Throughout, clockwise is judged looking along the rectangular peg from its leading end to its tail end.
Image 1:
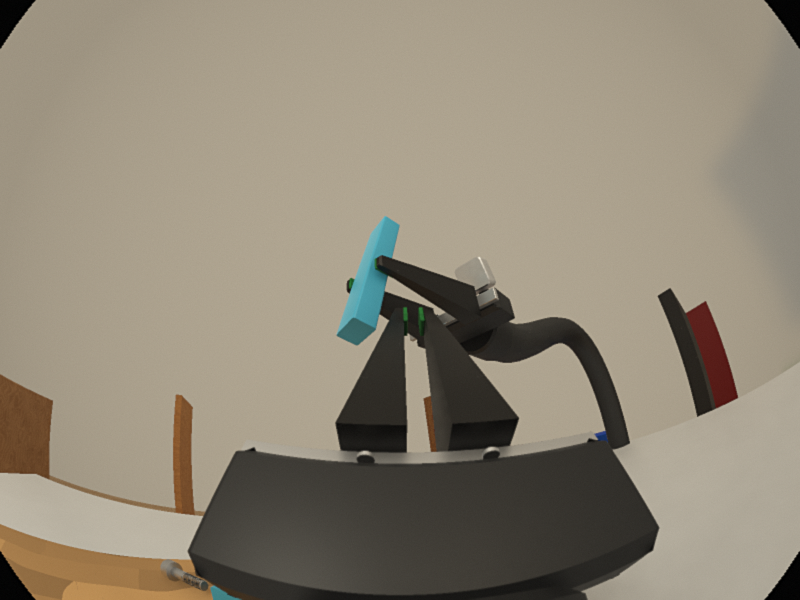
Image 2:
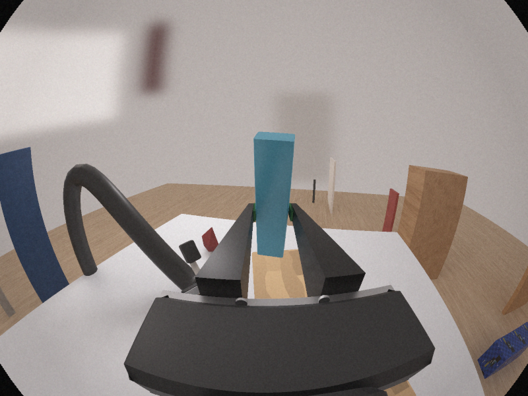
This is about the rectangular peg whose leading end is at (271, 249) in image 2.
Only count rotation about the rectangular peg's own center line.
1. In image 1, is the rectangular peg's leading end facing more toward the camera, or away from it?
toward
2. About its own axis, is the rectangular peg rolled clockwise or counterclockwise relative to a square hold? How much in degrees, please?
counterclockwise, 10°
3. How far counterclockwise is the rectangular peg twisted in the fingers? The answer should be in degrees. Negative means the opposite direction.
10
